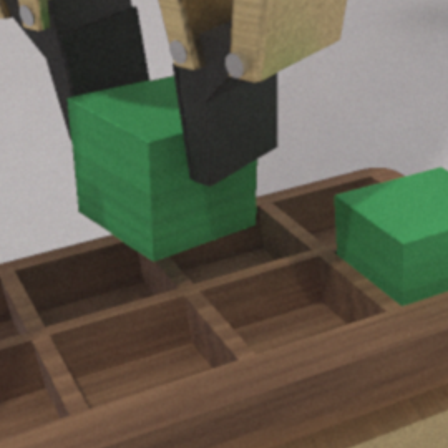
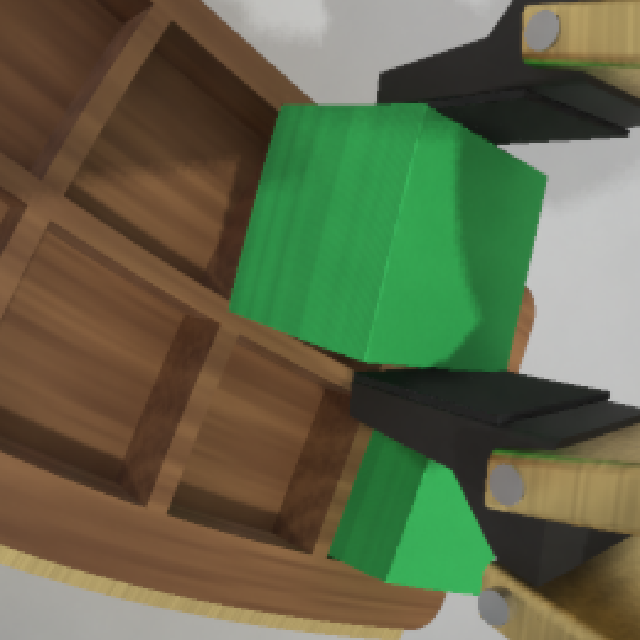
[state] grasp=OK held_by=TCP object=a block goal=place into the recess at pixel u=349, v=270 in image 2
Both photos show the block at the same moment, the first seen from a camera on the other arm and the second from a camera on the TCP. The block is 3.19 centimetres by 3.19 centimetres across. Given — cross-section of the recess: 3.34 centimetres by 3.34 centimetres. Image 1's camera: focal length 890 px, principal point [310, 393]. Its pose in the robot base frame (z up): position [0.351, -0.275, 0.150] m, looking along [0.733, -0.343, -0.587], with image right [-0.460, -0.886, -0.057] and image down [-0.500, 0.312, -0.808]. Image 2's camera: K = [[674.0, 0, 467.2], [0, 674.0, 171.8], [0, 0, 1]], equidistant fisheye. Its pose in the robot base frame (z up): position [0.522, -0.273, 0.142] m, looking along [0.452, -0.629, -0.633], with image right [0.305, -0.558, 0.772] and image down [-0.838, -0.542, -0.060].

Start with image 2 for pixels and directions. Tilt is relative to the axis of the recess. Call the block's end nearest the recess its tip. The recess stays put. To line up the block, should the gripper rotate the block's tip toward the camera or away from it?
Rotate the tip 3° away from the camera.
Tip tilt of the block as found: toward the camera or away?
As found, the tip is tilted 3° toward the camera.
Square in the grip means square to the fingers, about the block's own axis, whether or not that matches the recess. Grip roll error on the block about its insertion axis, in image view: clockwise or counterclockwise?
clockwise
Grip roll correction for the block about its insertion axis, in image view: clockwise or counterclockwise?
counterclockwise
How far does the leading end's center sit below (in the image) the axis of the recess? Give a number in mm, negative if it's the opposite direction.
-7.0
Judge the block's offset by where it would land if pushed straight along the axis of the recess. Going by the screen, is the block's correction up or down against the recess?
The correction is down on the screen.
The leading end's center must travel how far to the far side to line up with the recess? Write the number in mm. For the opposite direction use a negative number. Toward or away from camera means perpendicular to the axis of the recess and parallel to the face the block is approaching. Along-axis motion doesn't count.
14.2
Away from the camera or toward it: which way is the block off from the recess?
toward
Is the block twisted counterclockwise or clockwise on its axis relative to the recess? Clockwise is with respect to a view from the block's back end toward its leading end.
counterclockwise
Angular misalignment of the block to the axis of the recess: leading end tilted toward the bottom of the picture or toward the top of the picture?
up
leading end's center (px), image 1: [167, 219]
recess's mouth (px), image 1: [228, 242]
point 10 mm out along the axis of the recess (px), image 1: [224, 207]
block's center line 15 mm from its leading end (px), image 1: [165, 163]
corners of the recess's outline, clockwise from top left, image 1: [149, 234], [258, 205], [312, 249], [193, 284]
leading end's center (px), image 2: [327, 230]
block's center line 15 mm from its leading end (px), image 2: [393, 242]
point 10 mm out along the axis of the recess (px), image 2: [385, 272]
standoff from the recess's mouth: 10.9 mm
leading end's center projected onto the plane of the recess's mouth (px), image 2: [289, 230]
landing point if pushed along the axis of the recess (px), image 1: [173, 257]
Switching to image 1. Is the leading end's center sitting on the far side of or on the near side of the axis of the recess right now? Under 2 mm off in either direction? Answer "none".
near side
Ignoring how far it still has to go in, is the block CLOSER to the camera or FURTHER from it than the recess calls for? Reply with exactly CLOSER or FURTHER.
CLOSER
